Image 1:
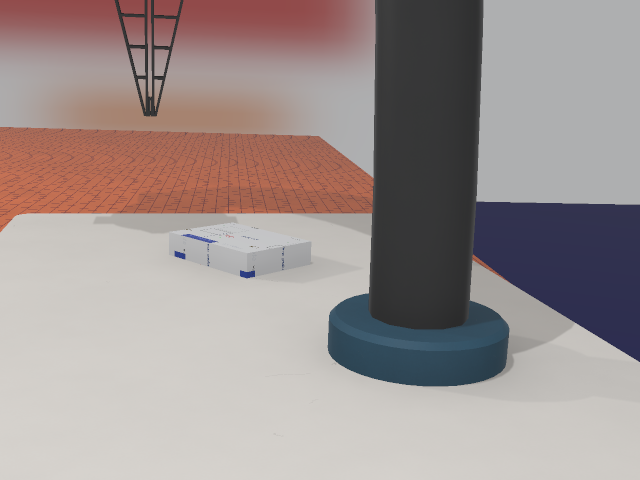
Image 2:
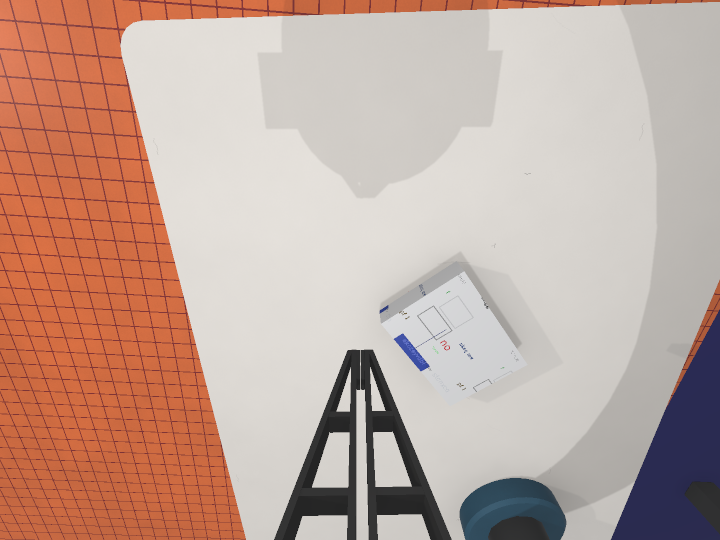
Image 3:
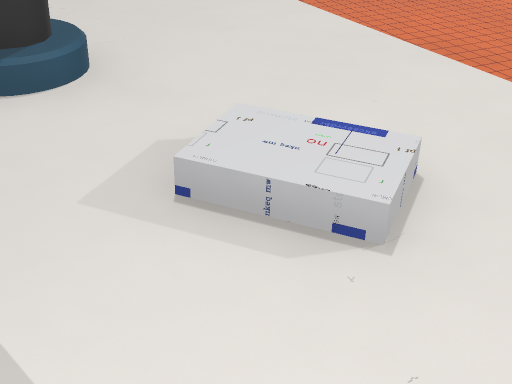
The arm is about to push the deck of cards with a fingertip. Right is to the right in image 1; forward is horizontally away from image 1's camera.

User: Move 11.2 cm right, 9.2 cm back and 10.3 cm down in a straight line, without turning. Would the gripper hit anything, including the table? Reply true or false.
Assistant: true
